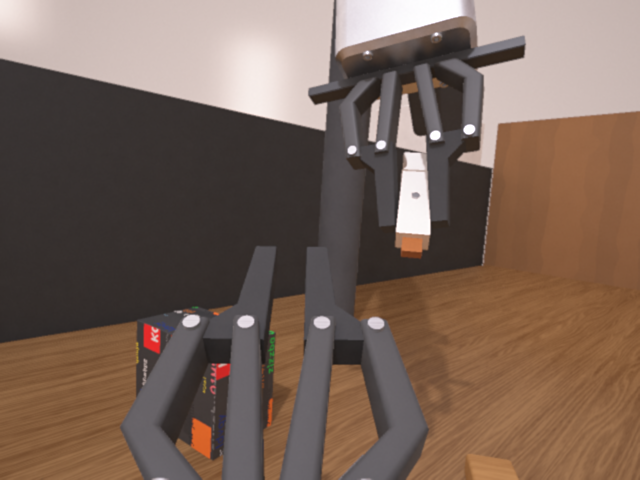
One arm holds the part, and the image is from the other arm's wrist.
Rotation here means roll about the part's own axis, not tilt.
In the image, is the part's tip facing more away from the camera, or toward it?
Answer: Toward
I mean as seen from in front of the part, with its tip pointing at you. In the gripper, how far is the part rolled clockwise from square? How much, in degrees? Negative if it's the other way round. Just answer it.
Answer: 13.6
